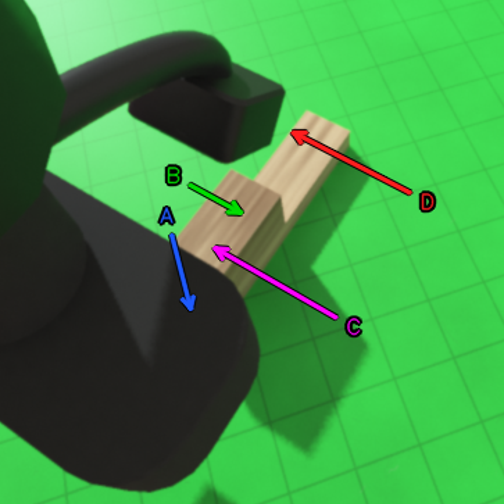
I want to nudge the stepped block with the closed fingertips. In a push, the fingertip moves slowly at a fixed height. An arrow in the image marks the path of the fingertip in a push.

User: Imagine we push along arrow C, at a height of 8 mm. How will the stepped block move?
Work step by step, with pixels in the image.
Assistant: The push goes from (335, 317) to (215, 248).
In the image, it goes mostly left.
The center of mass is at (250, 221). Projected to the push's height, it's at (253, 229).
The push's line passes below the center of mass.
Pushing left, below the center of mass, turns it clockwise.
Answer: It slides, and turns clockwise by about 35° (seen from above).
